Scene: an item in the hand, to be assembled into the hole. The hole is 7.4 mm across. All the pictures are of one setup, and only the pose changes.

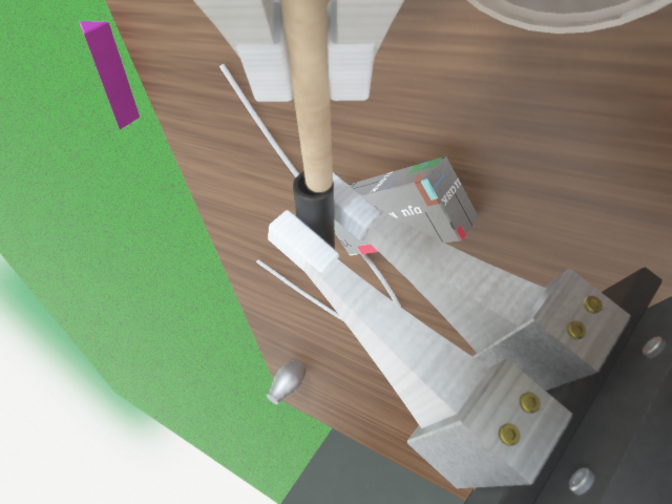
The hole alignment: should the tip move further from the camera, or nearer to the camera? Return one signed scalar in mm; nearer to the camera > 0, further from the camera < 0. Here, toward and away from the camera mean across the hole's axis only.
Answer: 0.2
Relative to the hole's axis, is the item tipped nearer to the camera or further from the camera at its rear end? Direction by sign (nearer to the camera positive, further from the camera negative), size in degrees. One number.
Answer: 13.7

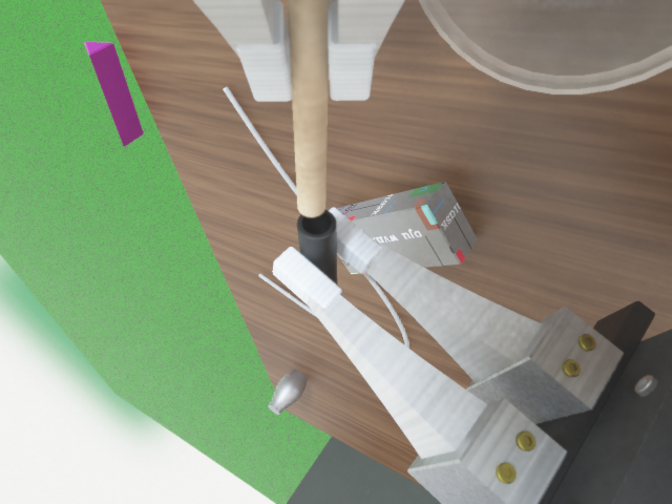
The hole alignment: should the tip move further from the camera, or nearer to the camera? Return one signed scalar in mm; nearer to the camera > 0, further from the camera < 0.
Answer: -2.1
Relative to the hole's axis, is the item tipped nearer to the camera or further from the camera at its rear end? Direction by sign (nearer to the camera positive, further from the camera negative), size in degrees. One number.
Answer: -0.1

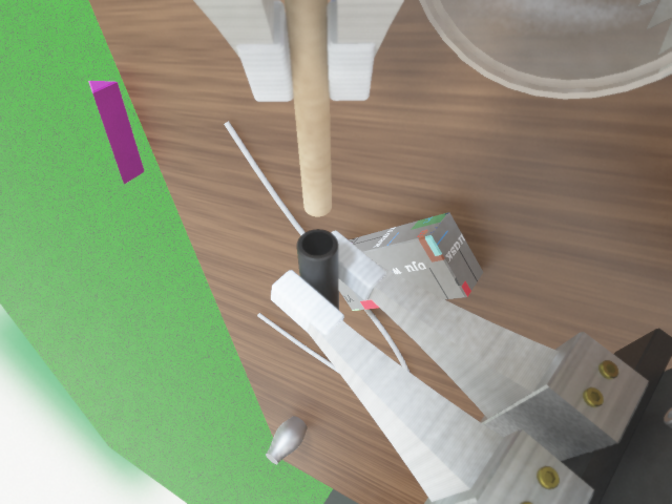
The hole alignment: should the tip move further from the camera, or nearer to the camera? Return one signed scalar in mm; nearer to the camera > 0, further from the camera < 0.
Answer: 4.9
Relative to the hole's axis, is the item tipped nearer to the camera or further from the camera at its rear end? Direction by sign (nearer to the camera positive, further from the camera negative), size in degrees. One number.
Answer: 5.4

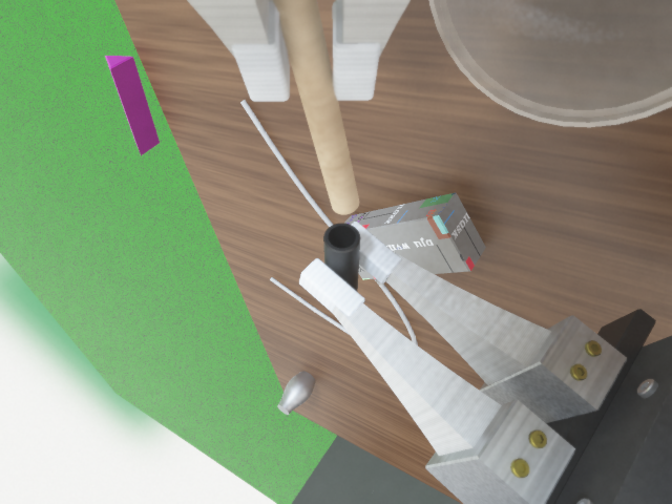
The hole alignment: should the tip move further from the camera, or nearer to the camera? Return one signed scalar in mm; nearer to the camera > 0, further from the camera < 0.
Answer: -4.6
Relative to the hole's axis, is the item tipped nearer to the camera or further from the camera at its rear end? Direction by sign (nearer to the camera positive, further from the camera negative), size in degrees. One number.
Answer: 0.6

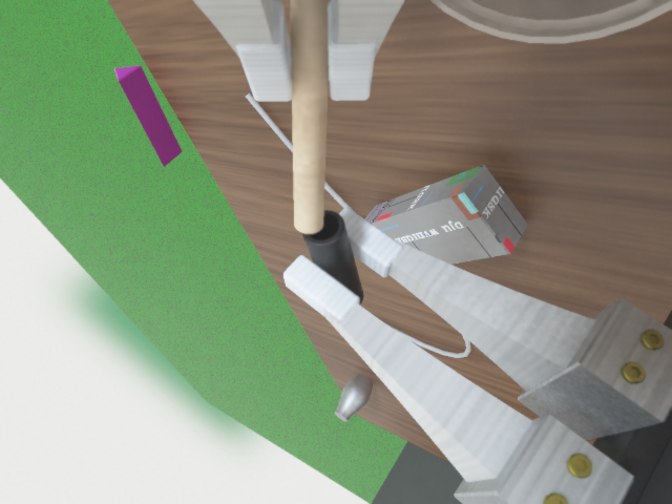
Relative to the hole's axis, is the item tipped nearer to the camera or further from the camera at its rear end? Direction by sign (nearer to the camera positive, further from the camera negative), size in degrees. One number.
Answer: -7.8
